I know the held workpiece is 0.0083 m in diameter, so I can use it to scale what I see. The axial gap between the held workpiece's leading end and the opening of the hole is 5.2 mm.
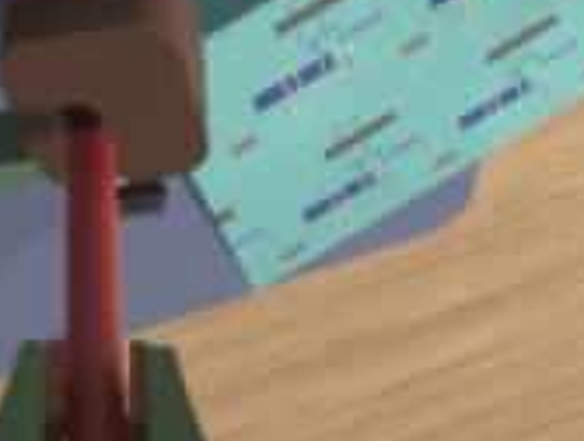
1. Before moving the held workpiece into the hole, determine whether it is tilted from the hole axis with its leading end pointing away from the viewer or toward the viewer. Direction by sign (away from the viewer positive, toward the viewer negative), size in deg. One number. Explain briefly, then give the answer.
Leading end at (89, 146)
50 mm back along its center line: (94, 381)
If it were straight, that would be at (75, 413)
The difference has a component of 28.2 px toward the viewer
At about 3.53 px/mm, that's 28.2 / 3.53 = 8.0 mm
Its back end leans asin(8.0 / 50) = 9° that way, so its leading end points away from the viewer
Final answer: 9
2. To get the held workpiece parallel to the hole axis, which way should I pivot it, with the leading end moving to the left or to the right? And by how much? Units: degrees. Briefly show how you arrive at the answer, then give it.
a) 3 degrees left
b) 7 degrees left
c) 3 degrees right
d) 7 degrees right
Leading end at (89, 146)
50 mm back along its center line: (94, 381)
If it were straight, that would be at (75, 413)
The difference has a component of 16.5 px to the right
At about 7.12 px/mm, that's 16.5 / 7.12 = 2.3 mm
Its back end leans asin(2.3 / 50) = 3° that way, so its leading end points to the left
Final answer: c
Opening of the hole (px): (74, 124)
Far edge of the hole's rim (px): (73, 139)
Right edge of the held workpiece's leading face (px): (113, 147)
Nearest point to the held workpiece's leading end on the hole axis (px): (73, 146)
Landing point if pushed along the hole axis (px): (91, 124)
